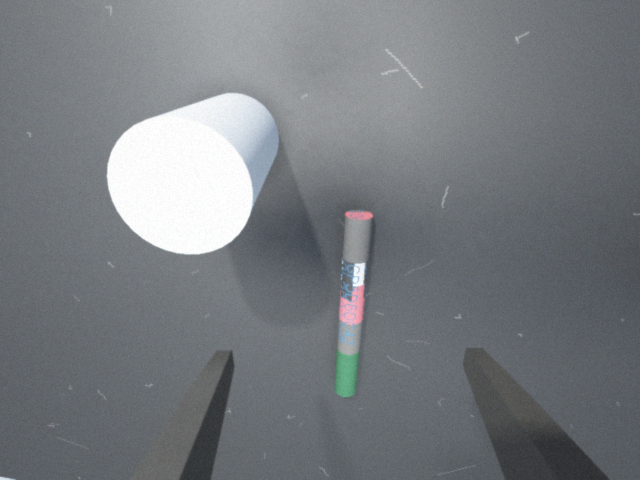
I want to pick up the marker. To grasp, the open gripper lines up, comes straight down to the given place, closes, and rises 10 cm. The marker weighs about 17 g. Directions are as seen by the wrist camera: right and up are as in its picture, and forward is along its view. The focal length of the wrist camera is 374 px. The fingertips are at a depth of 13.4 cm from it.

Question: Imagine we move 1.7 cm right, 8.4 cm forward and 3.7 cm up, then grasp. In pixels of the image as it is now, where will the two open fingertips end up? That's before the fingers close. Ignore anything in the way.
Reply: (295, 249) and (437, 248)

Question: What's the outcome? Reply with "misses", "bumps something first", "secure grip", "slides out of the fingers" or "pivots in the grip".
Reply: misses

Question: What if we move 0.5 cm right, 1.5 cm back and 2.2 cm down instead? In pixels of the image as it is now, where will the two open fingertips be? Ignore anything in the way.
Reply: (236, 440) and (495, 437)
